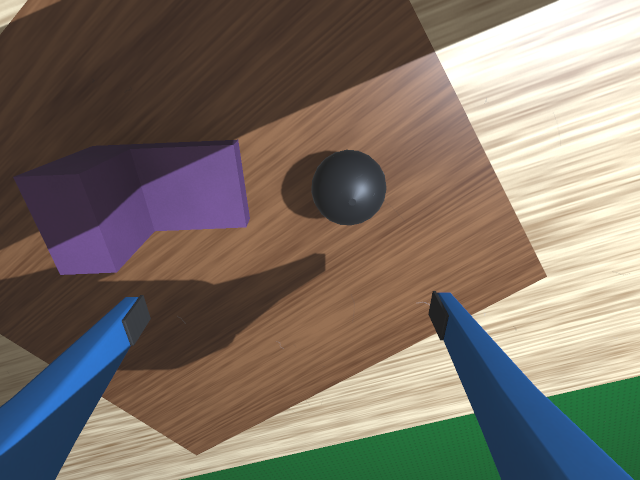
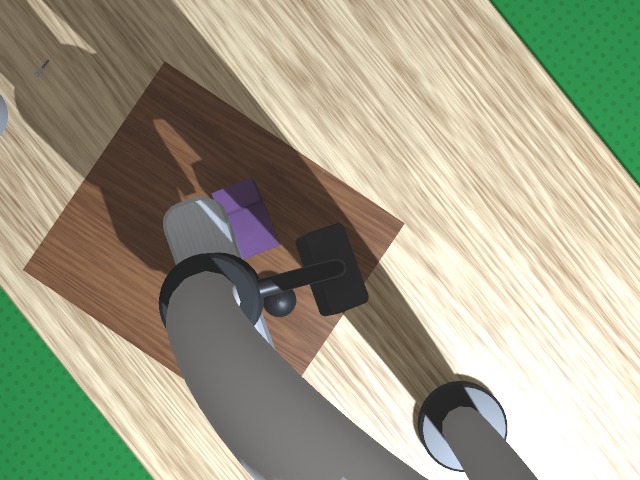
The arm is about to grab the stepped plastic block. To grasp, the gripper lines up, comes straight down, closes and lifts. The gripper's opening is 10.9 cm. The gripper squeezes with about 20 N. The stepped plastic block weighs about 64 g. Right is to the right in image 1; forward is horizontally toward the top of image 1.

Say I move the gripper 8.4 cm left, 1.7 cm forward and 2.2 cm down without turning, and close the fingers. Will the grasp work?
Yes.

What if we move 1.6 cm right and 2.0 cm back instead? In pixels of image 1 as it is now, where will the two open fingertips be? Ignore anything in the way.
[198, 344] and [461, 340]

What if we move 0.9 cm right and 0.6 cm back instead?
[174, 318] and [450, 314]
